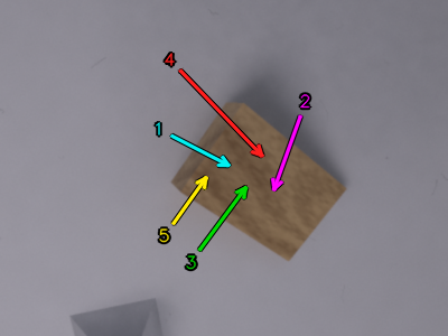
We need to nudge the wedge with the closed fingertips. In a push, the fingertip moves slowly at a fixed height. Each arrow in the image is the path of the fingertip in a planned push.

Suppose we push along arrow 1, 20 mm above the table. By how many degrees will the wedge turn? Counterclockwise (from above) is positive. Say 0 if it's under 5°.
0
